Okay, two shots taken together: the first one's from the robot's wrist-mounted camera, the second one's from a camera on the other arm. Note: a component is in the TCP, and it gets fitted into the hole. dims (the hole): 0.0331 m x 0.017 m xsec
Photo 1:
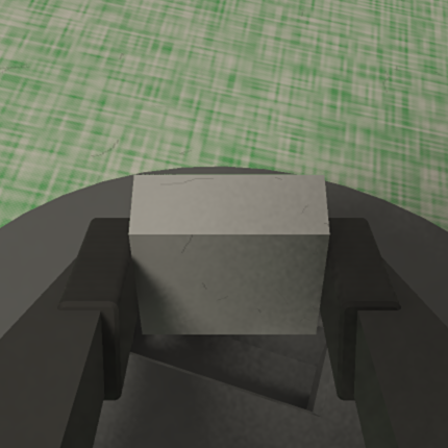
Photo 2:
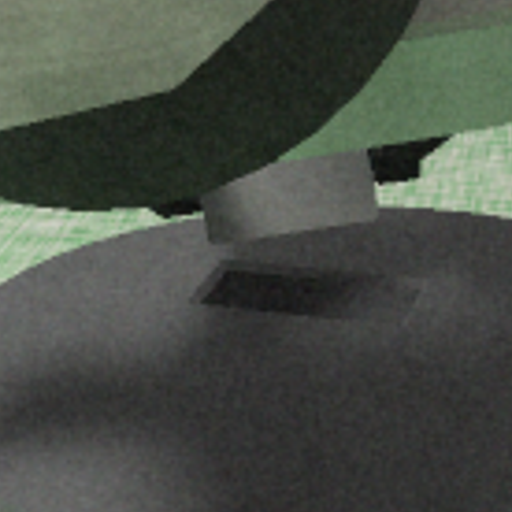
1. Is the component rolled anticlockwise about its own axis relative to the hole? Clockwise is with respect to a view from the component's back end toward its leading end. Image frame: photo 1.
yes

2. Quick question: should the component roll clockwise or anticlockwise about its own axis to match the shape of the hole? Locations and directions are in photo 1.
clockwise

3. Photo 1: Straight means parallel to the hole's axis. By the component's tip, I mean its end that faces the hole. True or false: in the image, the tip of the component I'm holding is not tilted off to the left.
True

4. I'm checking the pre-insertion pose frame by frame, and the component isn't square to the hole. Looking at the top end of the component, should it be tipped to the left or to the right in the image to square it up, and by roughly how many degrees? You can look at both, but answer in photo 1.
To the right, about 7.8°

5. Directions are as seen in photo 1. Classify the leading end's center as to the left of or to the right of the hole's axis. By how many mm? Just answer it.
left, 1 mm

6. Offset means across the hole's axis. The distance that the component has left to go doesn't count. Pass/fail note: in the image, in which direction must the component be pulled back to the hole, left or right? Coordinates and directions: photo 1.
Right

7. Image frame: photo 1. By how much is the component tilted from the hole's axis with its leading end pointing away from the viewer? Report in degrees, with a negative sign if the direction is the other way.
7.1

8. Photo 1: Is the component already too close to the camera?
Yes

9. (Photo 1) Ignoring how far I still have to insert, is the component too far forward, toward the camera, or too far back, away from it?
It's too far forward.
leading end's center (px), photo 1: (229, 305)
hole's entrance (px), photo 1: (230, 334)
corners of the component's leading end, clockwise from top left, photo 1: (146, 277), (312, 277), (315, 334), (142, 334)
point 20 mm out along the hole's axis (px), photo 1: (250, 259)
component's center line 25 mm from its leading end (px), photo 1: (229, 206)
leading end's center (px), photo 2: (293, 218)
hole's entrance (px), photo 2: (309, 291)
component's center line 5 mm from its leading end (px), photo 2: (288, 188)
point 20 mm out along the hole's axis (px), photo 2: (309, 172)
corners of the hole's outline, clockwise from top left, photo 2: (228, 262), (421, 282), (398, 322), (195, 300)
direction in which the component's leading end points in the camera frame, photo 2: [0.19, 0.85, 0.49]
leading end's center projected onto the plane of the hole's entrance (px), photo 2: (293, 302)
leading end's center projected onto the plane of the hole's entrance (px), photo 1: (215, 357)

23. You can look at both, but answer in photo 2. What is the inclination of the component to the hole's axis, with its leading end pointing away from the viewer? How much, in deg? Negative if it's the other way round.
5.2

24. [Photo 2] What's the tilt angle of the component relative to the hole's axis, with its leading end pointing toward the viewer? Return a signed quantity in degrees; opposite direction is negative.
-5.2
